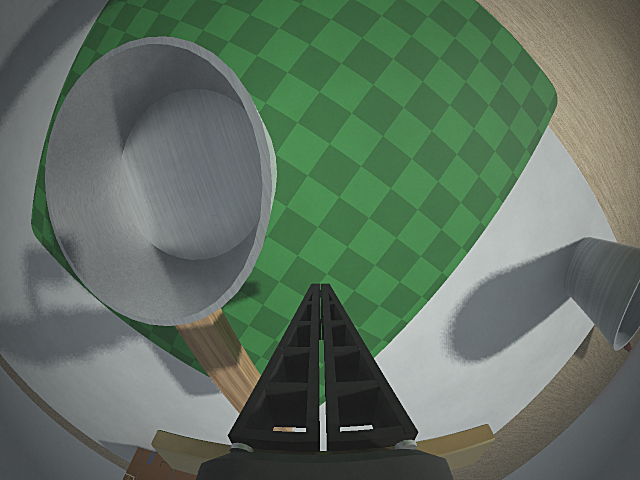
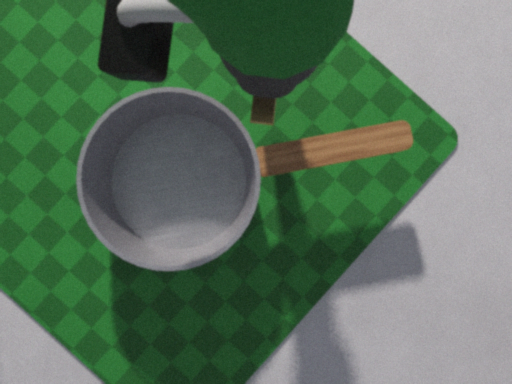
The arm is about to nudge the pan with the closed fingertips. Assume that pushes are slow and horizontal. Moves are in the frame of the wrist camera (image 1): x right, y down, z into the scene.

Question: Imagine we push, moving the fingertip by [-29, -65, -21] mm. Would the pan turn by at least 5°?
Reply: Yes
